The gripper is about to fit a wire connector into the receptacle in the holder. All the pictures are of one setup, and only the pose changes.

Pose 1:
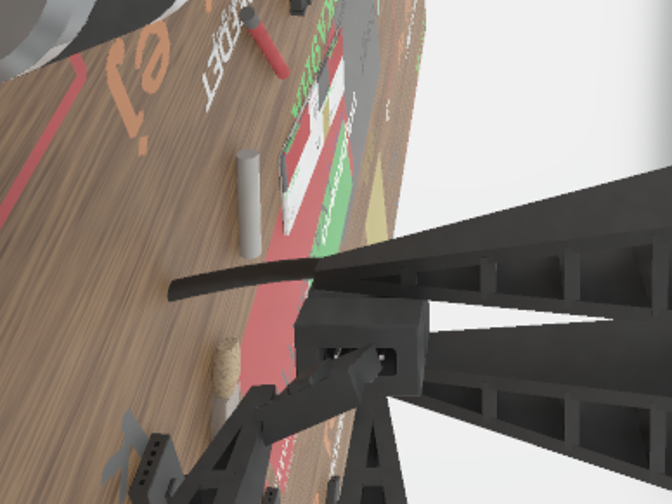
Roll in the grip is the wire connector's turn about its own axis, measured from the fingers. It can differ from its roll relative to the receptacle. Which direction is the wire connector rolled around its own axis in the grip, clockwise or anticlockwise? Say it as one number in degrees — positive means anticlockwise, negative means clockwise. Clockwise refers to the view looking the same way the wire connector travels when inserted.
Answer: 22
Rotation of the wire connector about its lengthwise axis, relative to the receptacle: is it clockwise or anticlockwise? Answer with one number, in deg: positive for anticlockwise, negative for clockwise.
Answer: 23
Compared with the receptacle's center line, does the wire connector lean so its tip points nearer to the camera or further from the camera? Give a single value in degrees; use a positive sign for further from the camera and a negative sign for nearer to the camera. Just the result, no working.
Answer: 18
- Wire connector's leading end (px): (342, 370)

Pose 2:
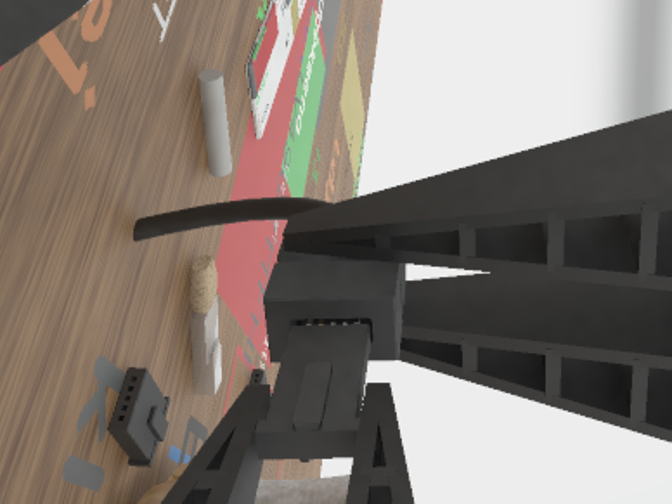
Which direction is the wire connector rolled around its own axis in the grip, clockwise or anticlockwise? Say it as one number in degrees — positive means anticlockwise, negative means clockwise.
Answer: 0
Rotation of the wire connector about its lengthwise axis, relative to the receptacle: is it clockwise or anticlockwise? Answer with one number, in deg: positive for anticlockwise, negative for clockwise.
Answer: 0
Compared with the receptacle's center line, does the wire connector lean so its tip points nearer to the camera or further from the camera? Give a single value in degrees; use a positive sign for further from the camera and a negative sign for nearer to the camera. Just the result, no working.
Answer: 0
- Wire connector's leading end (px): (330, 334)

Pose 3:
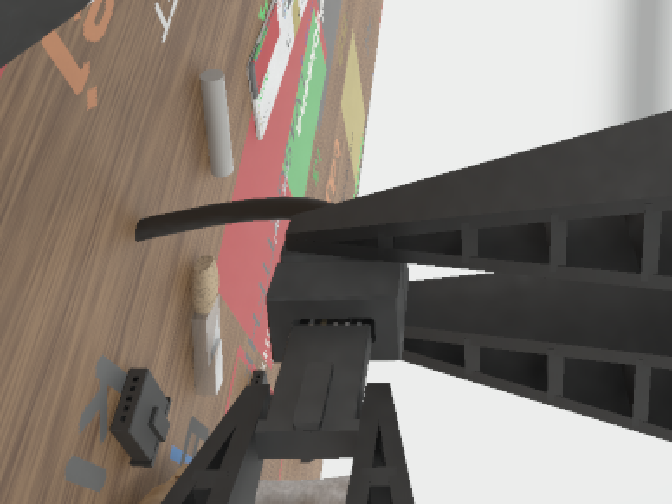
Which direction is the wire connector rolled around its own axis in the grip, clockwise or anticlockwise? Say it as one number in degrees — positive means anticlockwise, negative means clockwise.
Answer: 0
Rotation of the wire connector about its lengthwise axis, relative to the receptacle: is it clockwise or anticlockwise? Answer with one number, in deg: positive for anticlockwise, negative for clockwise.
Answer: 0
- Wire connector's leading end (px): (331, 334)

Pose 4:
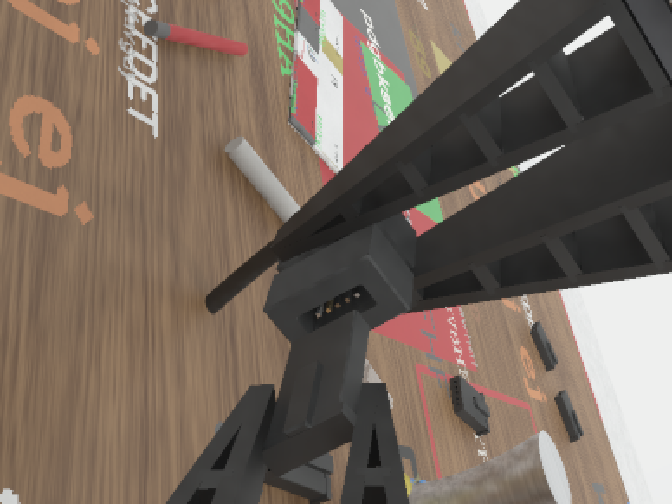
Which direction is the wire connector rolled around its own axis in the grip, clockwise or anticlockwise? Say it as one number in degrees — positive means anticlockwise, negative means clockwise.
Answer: 30
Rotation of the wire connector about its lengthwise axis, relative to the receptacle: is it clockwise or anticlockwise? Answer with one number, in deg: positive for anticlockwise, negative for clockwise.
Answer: 0
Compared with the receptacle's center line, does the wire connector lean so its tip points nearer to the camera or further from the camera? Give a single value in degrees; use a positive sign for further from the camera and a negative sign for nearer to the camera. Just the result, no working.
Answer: 0
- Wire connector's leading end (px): (330, 334)

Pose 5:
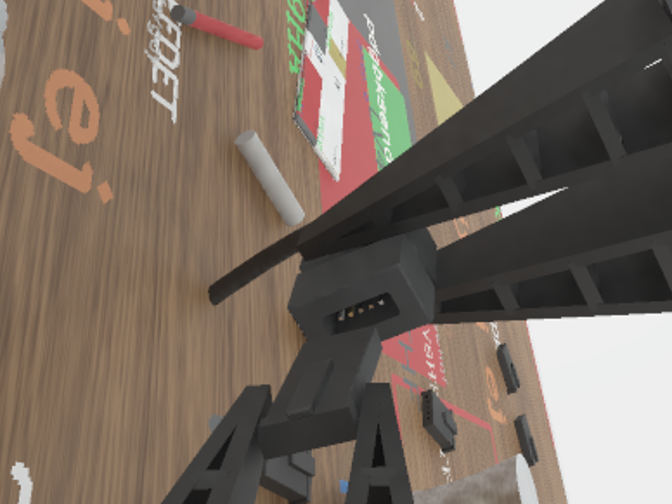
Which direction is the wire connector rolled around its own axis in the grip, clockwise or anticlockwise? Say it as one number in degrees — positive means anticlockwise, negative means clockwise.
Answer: 16
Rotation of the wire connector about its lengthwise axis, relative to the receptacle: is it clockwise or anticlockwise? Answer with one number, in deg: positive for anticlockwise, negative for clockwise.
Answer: -7
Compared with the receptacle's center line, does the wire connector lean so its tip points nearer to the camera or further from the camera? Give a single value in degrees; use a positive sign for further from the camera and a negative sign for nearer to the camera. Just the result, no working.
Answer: 8
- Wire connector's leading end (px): (343, 345)

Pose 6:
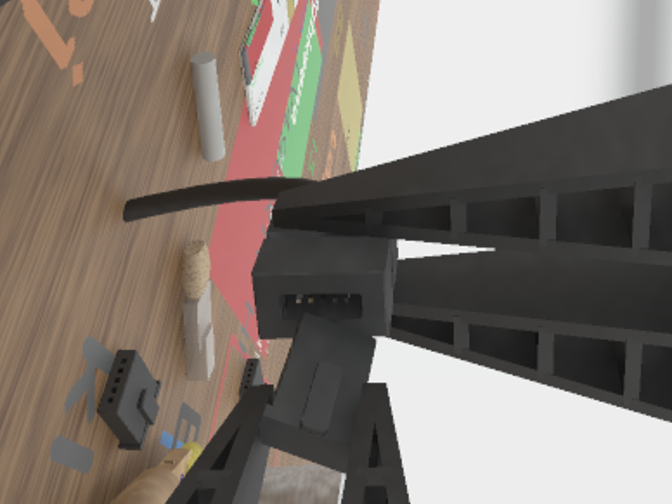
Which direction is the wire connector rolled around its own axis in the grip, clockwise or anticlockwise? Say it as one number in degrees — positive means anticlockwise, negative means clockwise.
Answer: -24
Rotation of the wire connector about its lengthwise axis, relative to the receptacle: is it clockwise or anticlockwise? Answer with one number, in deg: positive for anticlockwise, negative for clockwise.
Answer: -24
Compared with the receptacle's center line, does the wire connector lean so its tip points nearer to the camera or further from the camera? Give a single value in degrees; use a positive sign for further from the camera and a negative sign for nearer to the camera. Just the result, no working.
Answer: -1
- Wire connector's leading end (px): (336, 334)

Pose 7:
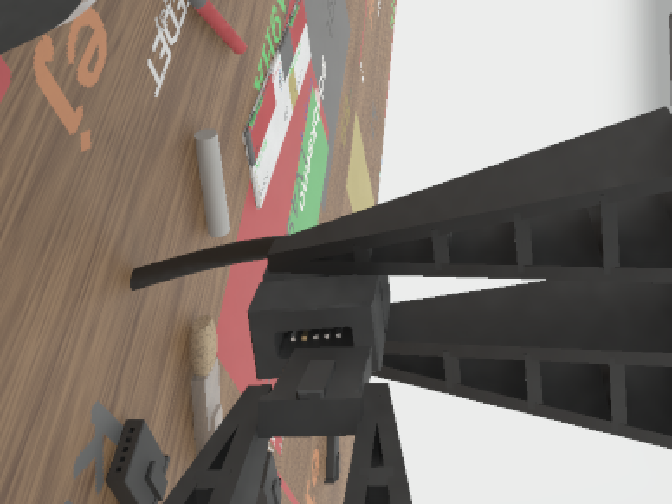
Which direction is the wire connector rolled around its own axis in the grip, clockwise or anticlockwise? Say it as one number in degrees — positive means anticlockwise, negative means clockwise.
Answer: 0
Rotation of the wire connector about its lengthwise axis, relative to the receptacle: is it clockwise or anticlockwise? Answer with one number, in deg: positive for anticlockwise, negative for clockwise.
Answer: -4
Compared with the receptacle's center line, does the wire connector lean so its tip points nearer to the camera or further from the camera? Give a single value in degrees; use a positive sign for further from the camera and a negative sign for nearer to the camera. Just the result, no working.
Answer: 16
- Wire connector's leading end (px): (333, 360)

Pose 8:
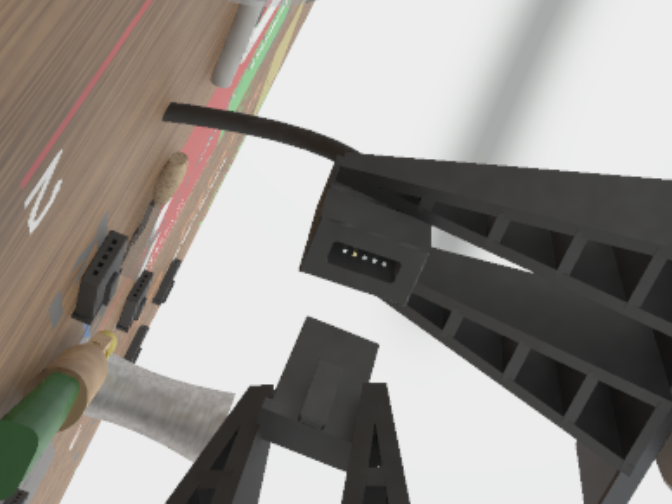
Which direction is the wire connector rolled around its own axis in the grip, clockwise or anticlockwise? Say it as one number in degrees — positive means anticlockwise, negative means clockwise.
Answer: -22
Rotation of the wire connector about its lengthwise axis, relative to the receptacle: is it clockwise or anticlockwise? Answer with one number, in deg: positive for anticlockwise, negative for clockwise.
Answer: 1
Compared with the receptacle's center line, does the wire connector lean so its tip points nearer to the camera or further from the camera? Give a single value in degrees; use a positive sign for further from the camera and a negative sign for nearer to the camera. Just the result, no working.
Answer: 3
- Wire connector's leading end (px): (339, 339)
